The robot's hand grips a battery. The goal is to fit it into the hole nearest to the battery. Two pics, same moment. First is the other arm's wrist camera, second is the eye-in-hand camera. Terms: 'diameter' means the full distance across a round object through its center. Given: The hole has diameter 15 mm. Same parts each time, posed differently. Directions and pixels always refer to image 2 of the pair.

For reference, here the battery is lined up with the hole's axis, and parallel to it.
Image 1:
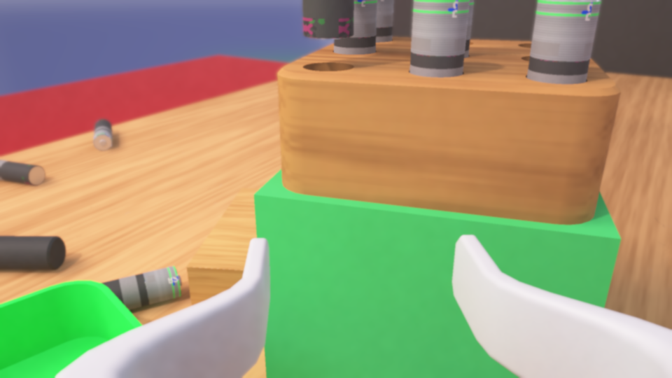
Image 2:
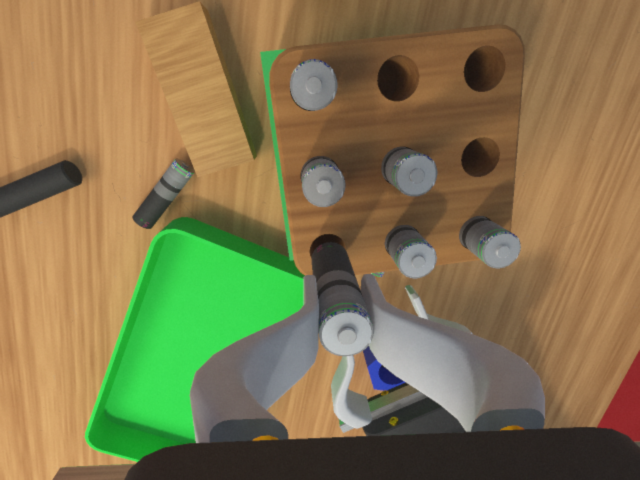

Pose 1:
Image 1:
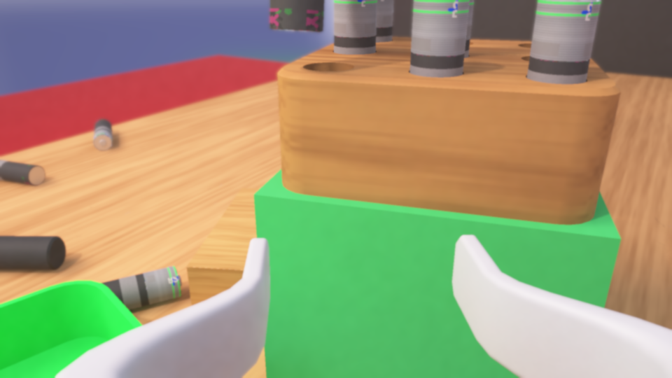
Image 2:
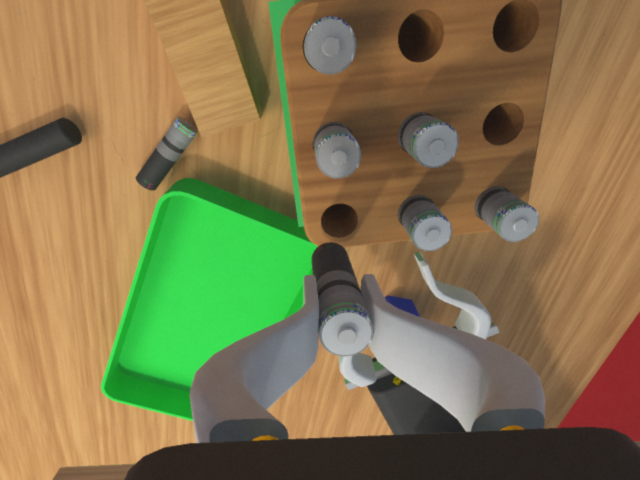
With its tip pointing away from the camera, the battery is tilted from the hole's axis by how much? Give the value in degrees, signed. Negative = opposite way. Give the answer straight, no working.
6.9
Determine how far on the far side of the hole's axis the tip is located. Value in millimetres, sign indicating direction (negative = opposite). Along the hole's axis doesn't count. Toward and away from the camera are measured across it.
10.1
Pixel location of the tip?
[329, 259]

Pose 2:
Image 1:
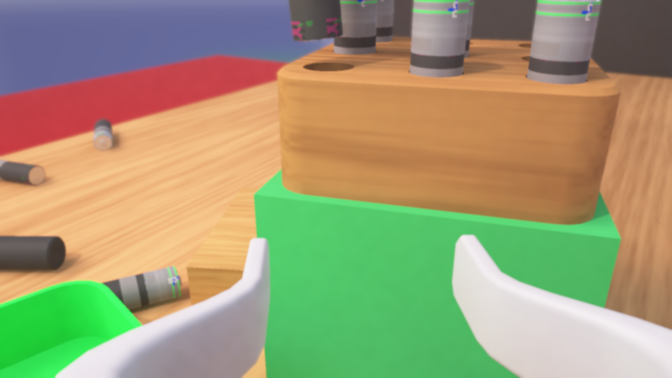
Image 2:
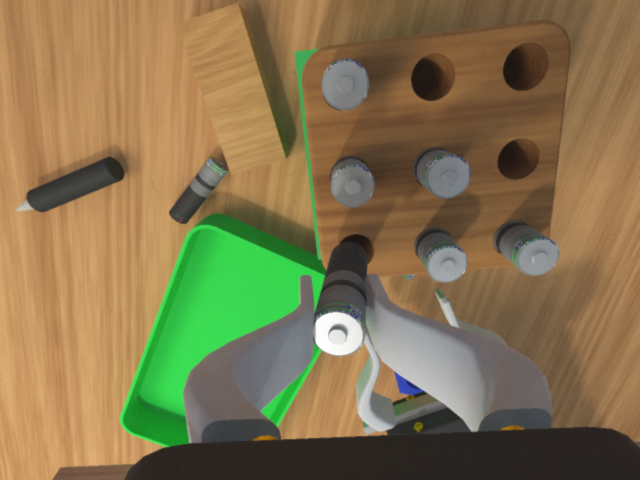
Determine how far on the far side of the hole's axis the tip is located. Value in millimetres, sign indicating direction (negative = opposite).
-0.6
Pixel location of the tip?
[348, 258]

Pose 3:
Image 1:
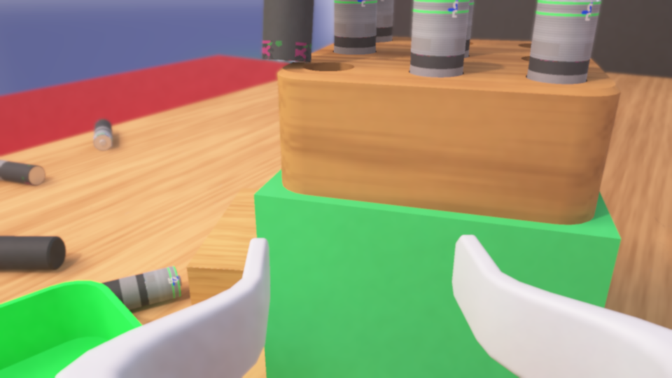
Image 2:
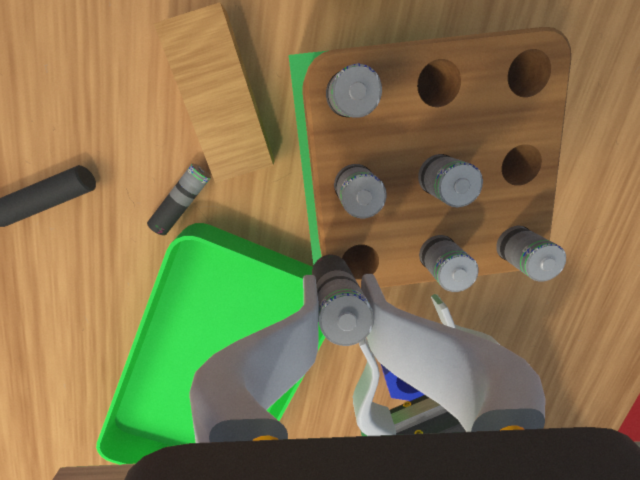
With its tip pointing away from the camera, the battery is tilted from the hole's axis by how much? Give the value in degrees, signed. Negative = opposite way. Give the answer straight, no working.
10.2
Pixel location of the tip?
[330, 272]
